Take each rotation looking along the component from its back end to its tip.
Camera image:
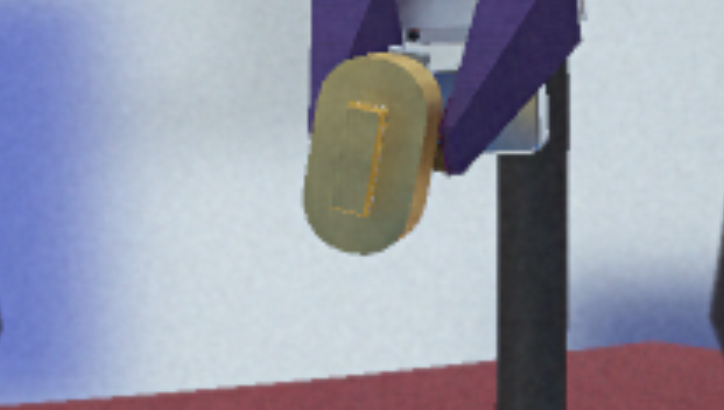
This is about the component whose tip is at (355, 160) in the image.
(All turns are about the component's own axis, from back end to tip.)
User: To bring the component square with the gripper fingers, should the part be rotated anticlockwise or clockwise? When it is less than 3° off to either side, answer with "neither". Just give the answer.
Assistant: clockwise

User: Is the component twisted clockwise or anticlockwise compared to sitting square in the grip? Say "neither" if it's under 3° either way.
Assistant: anticlockwise

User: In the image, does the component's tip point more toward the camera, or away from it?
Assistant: toward
